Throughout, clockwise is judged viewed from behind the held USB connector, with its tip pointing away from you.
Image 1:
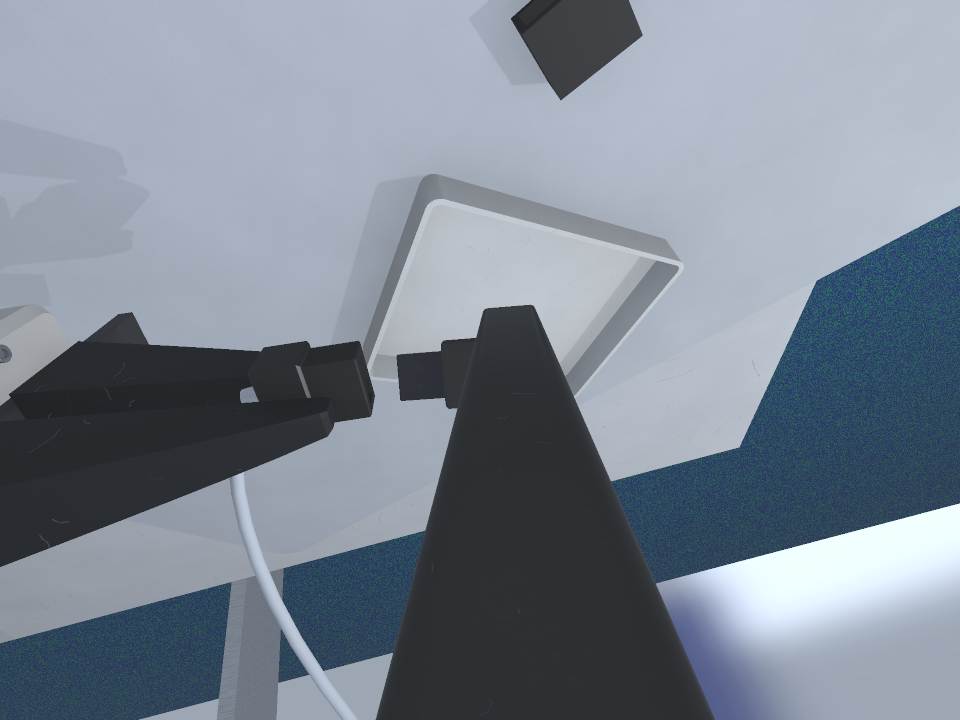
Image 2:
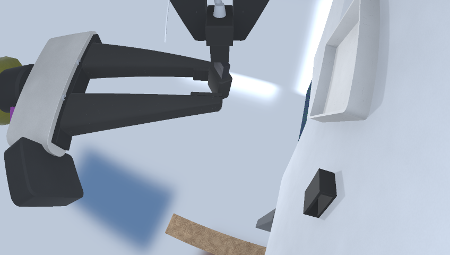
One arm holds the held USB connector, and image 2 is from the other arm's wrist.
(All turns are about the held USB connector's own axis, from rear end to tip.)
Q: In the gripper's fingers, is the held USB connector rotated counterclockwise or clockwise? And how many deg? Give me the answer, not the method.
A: clockwise, 27°
